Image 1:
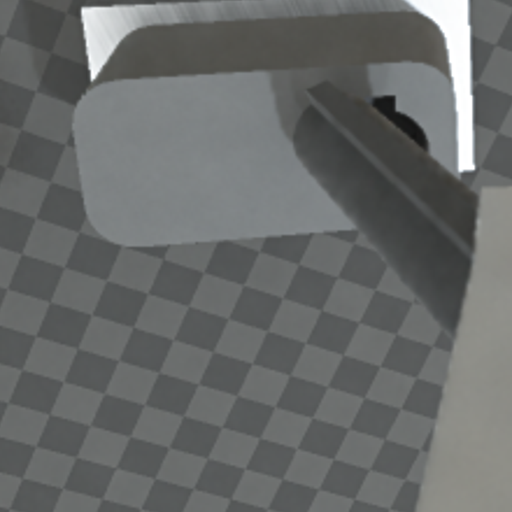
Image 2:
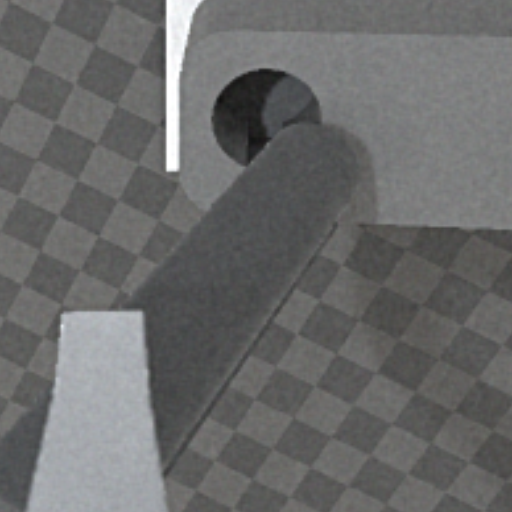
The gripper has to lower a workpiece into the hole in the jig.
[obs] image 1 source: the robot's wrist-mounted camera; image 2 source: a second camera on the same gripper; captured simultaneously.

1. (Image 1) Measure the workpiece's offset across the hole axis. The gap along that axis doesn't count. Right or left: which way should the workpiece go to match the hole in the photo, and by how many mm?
Right, 9 mm

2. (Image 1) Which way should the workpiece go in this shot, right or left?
It should go right.

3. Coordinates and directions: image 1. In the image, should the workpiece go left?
No

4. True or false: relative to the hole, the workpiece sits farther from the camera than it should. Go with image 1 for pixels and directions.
False

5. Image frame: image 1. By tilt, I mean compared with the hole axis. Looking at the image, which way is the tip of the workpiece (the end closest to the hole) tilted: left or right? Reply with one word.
left

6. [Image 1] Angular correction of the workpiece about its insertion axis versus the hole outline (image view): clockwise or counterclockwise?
clockwise

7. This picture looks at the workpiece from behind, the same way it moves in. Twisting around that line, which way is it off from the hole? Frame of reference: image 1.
Counterclockwise.

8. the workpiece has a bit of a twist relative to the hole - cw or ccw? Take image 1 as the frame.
ccw

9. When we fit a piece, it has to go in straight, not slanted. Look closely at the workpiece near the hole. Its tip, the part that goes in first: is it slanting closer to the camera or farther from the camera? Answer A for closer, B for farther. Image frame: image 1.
B

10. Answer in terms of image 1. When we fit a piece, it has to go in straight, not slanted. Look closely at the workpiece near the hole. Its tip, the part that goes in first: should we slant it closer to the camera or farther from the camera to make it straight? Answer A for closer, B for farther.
A
